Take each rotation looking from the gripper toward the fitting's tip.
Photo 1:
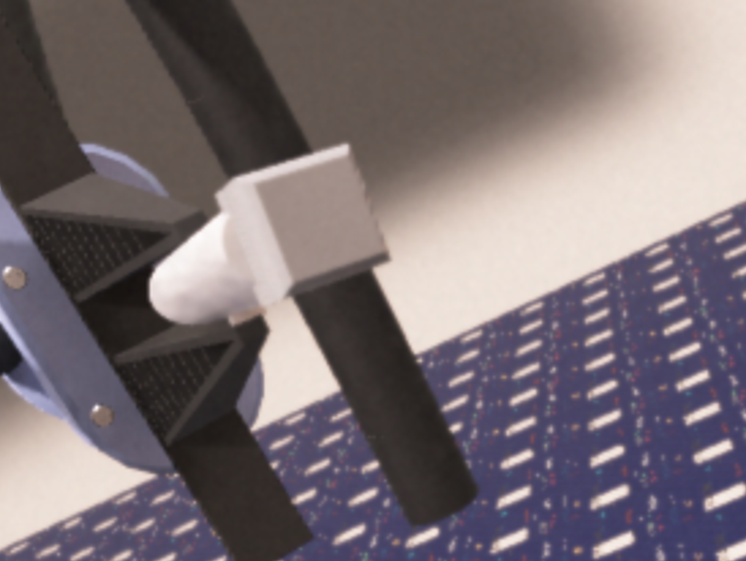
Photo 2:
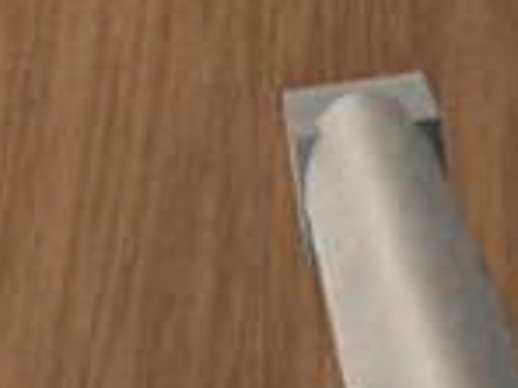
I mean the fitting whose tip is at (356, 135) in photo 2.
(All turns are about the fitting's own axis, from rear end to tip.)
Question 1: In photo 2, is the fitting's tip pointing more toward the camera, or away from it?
away

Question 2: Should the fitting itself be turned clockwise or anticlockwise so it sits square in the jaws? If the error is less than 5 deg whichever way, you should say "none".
clockwise

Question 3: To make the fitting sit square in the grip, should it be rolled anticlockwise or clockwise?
clockwise
